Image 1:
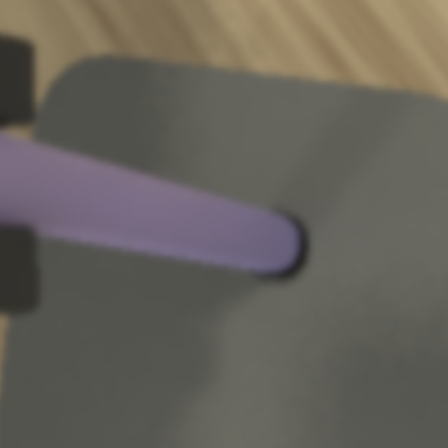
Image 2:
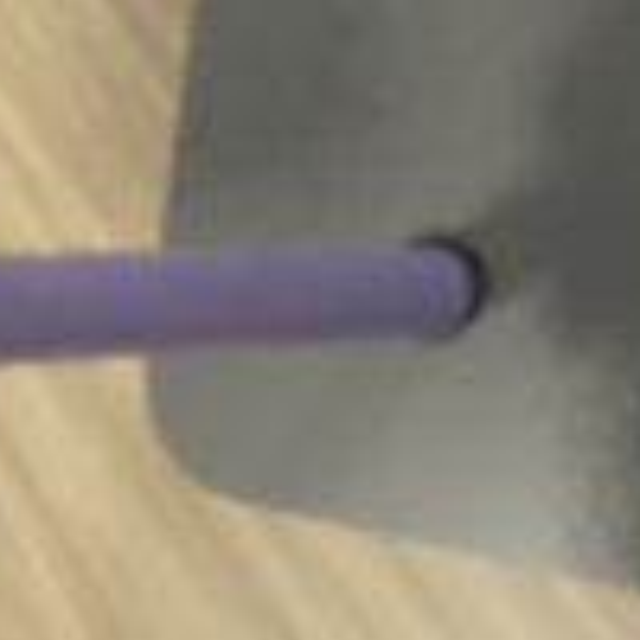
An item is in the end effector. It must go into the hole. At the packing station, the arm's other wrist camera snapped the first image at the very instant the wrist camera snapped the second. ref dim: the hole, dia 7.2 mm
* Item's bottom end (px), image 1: [271, 242]
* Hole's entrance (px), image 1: [277, 247]
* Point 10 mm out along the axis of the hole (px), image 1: [228, 247]
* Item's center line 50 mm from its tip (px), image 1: [39, 189]
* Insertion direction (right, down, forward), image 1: [0.48, 0.02, 0.88]
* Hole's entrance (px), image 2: [435, 286]
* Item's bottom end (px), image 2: [434, 292]
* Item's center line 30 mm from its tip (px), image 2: [148, 303]
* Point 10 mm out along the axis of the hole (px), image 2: [374, 277]
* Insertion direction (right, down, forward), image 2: [0.48, 0.02, 0.88]
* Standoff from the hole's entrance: 0.8 mm
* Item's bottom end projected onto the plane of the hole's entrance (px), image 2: [439, 293]
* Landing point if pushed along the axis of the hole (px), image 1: [274, 242]
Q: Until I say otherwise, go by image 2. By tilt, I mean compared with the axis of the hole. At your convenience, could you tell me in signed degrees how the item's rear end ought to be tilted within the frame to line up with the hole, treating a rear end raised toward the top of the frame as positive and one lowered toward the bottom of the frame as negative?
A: +6°
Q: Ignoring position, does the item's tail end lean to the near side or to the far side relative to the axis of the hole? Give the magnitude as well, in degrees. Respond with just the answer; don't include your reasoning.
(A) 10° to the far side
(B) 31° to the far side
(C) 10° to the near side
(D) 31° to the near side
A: A
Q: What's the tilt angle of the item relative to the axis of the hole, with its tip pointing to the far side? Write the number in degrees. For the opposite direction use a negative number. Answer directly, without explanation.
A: -10
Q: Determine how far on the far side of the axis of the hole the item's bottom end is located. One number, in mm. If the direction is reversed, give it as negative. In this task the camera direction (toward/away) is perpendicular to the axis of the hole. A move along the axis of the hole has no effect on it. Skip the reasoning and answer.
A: -0.4
